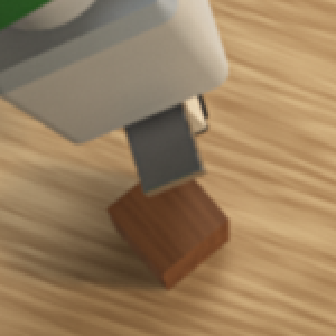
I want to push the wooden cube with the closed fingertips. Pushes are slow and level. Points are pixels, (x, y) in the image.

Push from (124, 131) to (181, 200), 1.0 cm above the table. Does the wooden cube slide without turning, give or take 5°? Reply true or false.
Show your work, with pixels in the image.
In the image, it goes mostly down.
The center of mass is at (170, 225). Projected to the push's height, it's at (171, 229).
The push's line passes right of the center of mass.
Pushing down, right of the center of mass, turns it clockwise.
Answer: false
